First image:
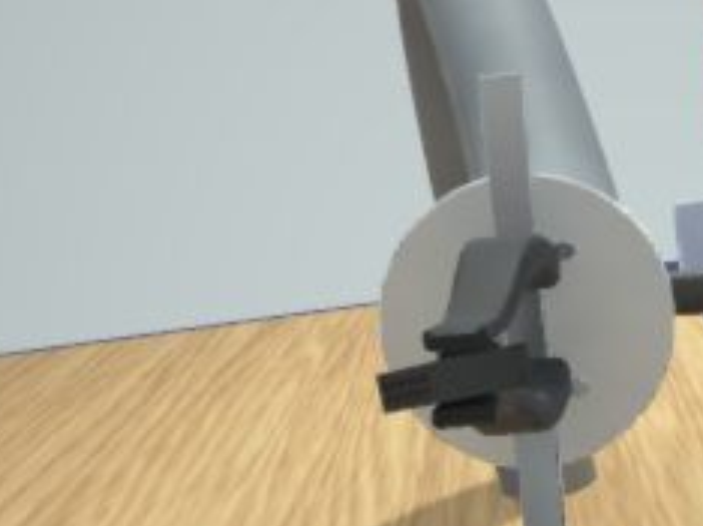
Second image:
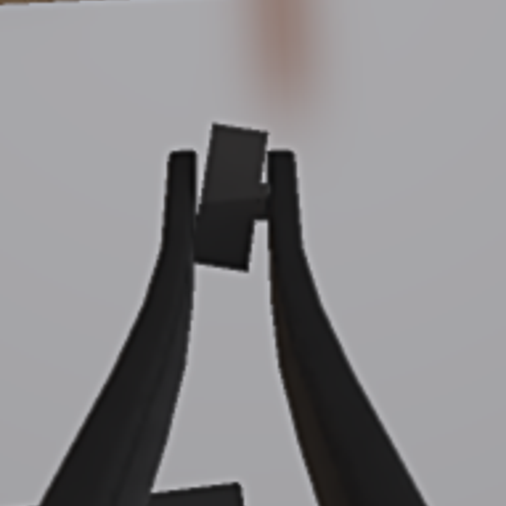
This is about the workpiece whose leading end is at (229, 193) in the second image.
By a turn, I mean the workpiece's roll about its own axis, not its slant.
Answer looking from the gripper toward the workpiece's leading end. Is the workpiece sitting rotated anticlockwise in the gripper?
no
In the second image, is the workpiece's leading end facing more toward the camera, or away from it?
away
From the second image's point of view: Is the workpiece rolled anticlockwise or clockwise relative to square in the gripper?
clockwise
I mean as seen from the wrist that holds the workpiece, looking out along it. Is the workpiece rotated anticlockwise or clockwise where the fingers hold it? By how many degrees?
clockwise, 9.2 degrees
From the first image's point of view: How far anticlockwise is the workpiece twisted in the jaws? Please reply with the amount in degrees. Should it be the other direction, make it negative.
9.2
